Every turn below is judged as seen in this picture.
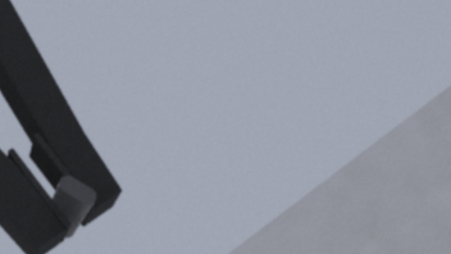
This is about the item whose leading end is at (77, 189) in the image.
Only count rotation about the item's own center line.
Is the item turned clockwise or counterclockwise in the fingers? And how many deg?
22.5° counterclockwise
